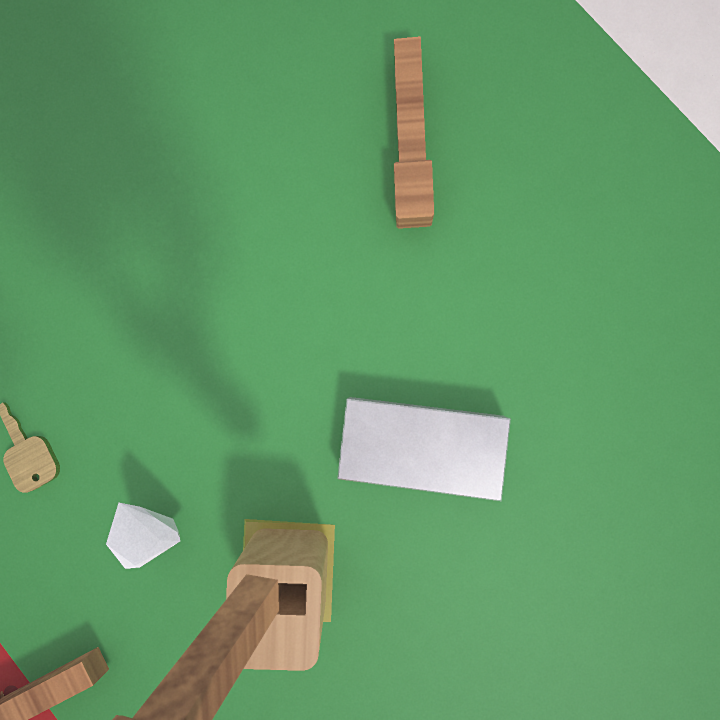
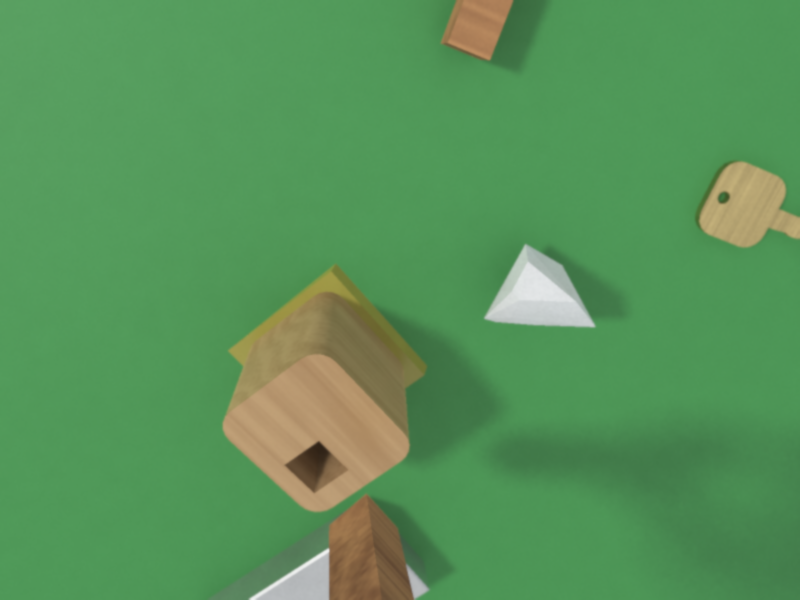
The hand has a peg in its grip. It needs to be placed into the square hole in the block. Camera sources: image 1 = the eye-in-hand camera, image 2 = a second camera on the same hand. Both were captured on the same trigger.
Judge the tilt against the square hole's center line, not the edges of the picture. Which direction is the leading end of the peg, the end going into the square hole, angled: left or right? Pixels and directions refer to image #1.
right
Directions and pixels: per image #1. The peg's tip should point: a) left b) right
a
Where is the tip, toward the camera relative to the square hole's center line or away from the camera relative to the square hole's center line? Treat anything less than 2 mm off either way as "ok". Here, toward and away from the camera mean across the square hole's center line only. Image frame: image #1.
toward
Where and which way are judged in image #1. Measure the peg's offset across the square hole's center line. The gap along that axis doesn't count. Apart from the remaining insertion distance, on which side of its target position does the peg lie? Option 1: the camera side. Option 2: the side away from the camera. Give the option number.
1
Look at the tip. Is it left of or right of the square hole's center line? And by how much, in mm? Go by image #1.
left, 10.4 mm
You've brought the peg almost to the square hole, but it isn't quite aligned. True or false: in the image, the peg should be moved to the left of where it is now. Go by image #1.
False
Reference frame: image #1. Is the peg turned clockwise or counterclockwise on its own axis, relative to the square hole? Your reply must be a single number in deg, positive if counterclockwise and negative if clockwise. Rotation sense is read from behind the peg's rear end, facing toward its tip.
0
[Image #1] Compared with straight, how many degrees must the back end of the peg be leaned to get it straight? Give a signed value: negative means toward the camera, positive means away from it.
-16°
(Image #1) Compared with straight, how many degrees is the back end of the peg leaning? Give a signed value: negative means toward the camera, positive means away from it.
+16°
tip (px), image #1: [262, 592]
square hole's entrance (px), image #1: [290, 599]
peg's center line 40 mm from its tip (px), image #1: [194, 690]
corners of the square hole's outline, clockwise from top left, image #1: [275, 582], [307, 583], [305, 615], [274, 614]
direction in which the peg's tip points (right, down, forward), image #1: [0.24, -0.18, 0.95]
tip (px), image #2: [363, 526]
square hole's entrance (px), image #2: [316, 467]
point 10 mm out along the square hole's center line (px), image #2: [313, 491]
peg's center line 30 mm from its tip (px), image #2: [370, 587]
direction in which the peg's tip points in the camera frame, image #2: [-0.11, -0.08, 0.99]
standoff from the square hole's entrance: 18.5 mm
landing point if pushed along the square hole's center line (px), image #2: [364, 479]
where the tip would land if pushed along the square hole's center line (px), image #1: [272, 569]
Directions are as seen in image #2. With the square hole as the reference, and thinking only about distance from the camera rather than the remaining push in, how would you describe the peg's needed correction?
Closer to the camera
